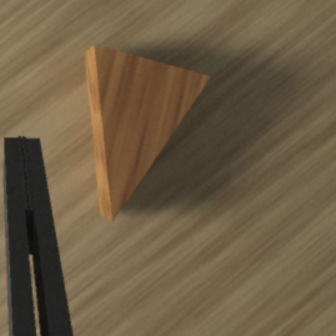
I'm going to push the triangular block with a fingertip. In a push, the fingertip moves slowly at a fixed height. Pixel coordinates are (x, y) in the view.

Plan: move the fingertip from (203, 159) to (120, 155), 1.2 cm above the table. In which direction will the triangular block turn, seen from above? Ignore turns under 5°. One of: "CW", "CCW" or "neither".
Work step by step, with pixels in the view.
In the view, it goes mostly left.
The center of mass is at (131, 114).
The push's line passes below the center of mass.
Pushing left, below the center of mass, turns it clockwise.
Answer: CW
